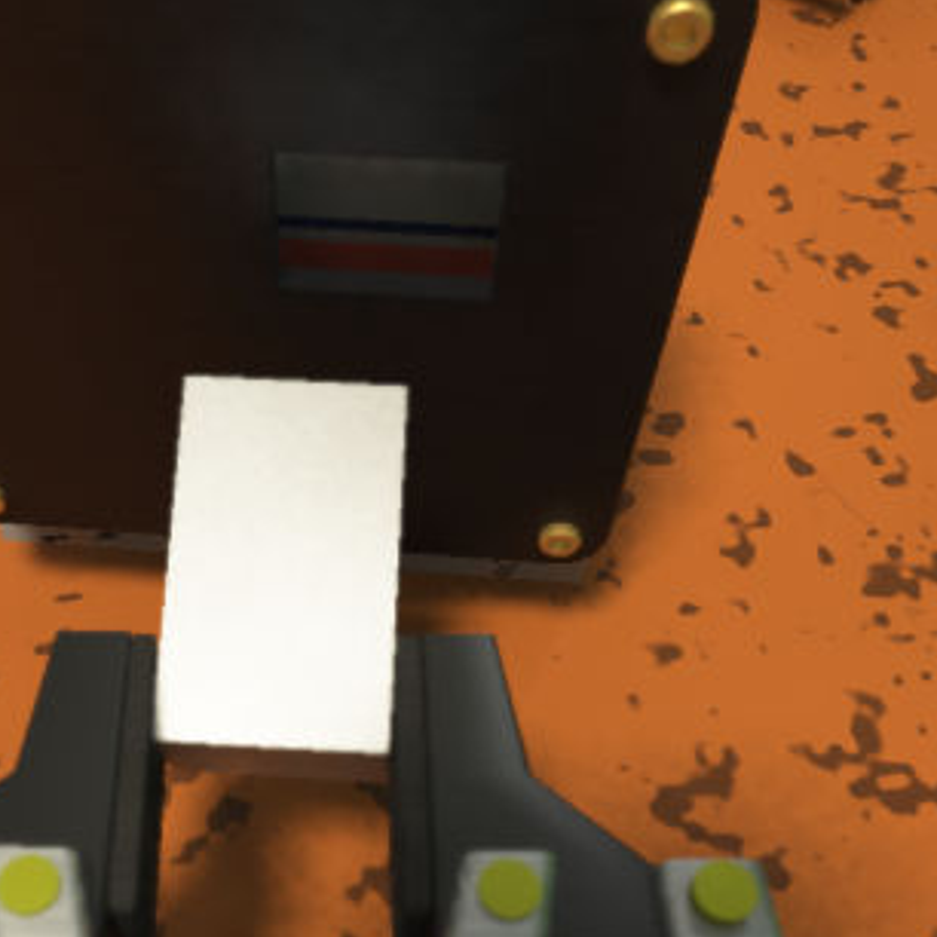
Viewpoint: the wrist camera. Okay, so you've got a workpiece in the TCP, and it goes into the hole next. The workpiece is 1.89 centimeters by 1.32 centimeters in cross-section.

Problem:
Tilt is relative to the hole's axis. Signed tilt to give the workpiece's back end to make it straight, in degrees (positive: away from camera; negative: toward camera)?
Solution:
-17°

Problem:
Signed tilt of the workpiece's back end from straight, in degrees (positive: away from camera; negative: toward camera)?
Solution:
+17°

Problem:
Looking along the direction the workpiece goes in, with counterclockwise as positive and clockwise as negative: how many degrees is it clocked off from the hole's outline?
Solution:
-2°

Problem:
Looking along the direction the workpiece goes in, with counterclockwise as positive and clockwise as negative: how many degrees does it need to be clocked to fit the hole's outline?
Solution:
2°

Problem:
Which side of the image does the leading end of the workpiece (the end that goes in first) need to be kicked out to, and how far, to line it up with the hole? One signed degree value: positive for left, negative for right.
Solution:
-4°

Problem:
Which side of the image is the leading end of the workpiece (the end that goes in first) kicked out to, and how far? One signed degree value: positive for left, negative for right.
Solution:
4°

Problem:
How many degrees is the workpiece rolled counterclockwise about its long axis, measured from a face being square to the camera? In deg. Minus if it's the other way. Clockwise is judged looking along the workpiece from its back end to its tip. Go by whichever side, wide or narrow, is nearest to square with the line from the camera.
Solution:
+3

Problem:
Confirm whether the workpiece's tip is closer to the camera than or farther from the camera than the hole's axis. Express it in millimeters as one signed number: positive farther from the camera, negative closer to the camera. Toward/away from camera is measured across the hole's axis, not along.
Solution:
+12

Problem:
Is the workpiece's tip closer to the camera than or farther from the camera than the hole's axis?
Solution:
Farther
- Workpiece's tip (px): (297, 417)
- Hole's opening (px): (384, 229)
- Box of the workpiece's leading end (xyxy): [185, 376, 406, 454]
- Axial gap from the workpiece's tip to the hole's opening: 11 mm
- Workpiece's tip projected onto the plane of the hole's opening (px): (311, 327)
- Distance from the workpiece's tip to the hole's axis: 13 mm
